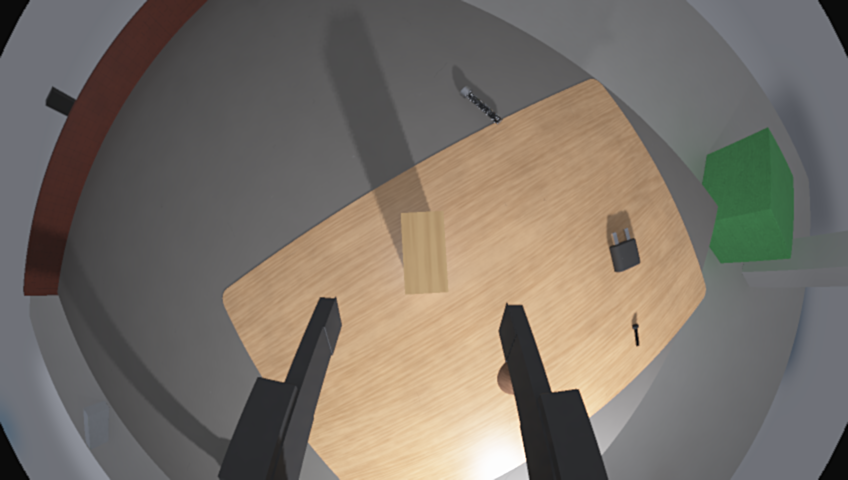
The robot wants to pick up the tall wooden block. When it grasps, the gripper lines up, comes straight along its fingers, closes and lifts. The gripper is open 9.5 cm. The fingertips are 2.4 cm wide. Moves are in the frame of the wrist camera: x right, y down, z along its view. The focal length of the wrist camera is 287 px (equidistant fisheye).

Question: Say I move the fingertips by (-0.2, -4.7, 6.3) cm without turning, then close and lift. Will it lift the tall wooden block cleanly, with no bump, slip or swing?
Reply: Yes

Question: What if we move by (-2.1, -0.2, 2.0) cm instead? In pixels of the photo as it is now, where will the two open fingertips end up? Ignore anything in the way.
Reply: (318, 299) and (462, 306)

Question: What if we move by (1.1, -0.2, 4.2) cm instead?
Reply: (371, 295) and (501, 299)
